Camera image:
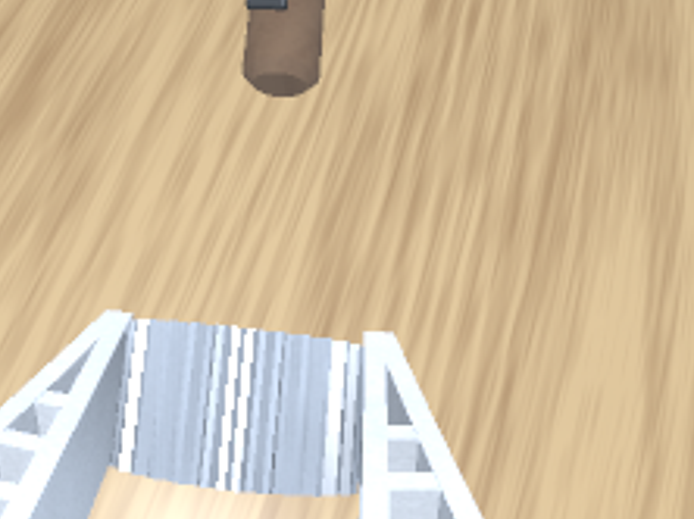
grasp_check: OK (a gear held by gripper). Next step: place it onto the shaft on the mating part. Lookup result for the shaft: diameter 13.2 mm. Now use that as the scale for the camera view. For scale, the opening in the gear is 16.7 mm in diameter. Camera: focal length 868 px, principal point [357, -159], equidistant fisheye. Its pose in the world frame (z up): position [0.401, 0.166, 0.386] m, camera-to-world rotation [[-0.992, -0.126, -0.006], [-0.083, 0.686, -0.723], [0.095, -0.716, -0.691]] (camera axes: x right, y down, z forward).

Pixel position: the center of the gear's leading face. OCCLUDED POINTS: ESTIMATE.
[247, 339]
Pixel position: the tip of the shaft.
[279, 85]
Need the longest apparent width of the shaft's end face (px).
55 px
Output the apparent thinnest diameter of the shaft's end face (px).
24 px
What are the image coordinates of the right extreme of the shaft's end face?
[306, 88]
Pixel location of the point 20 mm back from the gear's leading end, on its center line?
[234, 473]
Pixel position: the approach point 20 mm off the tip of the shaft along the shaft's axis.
[269, 196]
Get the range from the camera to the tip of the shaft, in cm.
14.8 cm
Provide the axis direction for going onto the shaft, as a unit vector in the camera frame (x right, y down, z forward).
[0.03, -0.73, 0.68]
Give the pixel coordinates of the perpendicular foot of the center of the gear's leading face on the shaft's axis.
[257, 345]
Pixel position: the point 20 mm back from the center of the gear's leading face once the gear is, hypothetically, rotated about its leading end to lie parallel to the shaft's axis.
[236, 474]
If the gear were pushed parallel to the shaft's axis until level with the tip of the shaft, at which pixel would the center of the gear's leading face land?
[271, 71]
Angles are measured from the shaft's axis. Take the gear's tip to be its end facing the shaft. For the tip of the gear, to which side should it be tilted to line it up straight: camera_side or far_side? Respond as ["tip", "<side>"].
["tip", "far_side"]
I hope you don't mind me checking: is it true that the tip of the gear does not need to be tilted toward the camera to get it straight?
Yes
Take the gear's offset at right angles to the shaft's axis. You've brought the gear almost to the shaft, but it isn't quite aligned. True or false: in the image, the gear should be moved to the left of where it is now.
False
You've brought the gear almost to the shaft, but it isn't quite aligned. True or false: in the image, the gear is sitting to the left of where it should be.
True
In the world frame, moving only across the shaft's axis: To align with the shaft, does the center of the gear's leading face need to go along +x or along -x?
-x
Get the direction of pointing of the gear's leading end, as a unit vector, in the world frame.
[0.04, -0.99, 0.13]
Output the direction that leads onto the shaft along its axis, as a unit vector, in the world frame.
[0.05, -1.00, 0.06]
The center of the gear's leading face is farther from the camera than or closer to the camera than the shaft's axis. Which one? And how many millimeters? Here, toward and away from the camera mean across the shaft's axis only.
Closer, 4.7 mm
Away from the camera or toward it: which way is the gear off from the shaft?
toward
